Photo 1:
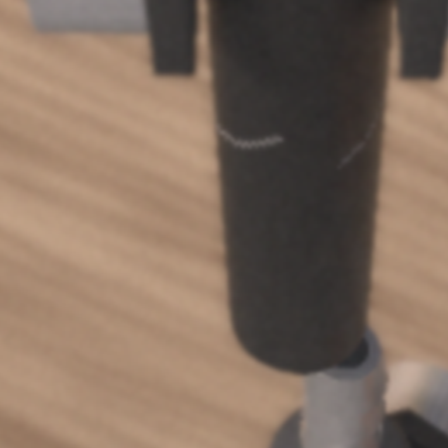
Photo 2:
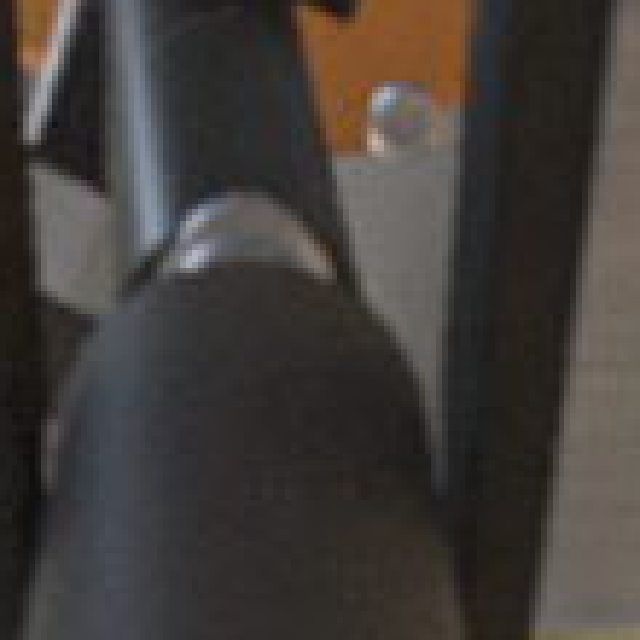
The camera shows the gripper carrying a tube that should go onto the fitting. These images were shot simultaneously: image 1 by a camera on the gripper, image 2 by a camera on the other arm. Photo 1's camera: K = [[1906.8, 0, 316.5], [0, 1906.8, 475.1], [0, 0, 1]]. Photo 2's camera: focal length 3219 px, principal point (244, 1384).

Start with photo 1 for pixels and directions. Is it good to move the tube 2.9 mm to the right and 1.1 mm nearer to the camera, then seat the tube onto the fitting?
No. Tilt the tube's rear end 3 degrees further from the camera, pivoting on its leading end. Then make that move, and guide it straight on.
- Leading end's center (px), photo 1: (298, 312)
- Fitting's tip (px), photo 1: (346, 349)
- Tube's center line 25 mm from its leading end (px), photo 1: (299, 79)
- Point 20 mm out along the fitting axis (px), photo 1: (358, 166)
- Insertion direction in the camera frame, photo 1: [-0.01, 0.39, 0.92]
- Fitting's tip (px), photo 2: (244, 265)
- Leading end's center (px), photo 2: (243, 343)
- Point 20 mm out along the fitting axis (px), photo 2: (244, 104)
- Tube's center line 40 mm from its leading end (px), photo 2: (202, 36)
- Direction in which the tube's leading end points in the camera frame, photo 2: [0.04, 0.58, -0.81]
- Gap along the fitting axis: 2.3 mm
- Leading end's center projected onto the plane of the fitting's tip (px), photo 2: (243, 366)
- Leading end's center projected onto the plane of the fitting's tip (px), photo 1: (298, 330)
